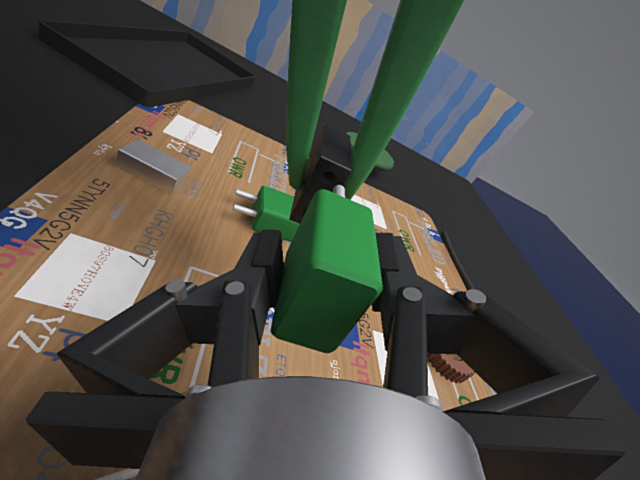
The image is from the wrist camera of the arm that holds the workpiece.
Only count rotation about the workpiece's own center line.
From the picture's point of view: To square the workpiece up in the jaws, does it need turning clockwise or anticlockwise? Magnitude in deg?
Anticlockwise, 24 degrees
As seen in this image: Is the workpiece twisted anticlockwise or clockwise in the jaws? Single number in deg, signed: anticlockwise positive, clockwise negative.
-24
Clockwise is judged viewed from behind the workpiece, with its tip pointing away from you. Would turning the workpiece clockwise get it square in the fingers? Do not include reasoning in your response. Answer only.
No
